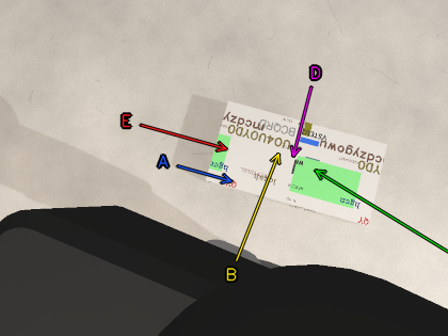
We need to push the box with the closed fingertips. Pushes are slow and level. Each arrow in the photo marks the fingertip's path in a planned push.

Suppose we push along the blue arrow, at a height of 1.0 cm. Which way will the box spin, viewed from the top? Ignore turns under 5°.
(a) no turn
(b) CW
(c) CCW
c
